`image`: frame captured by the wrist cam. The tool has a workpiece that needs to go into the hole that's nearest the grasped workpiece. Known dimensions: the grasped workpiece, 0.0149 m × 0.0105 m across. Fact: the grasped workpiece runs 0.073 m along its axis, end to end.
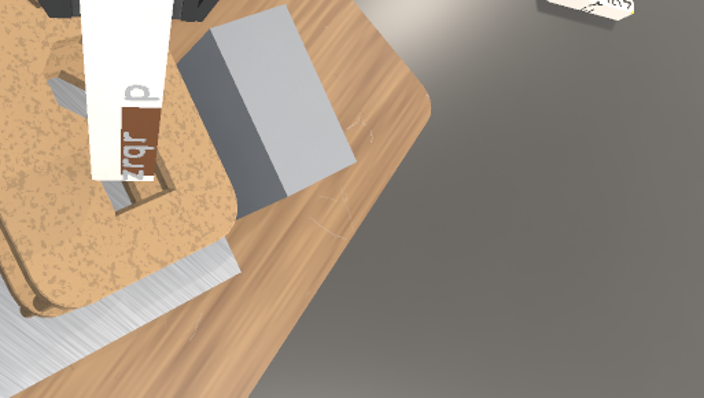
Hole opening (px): [133, 175]
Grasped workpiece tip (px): [123, 162]
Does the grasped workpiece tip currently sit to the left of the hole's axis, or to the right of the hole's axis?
Left
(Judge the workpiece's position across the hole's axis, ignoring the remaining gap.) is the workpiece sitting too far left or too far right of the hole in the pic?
too far left
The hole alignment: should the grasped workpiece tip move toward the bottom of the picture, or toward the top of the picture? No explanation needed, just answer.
Down
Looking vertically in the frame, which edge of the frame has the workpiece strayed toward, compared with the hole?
The top edge
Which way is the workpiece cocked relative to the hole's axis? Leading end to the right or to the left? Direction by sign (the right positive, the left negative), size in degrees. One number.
21
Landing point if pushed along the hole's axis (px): [115, 169]
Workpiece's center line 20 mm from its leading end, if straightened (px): [158, 131]
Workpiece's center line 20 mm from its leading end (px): [124, 110]
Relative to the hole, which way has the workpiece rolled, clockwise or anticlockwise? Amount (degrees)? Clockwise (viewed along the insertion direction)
32 degrees clockwise
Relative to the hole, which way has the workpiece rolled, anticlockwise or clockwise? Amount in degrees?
32 degrees clockwise
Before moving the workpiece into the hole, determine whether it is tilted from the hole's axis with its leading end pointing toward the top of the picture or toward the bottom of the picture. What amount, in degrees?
12 degrees down
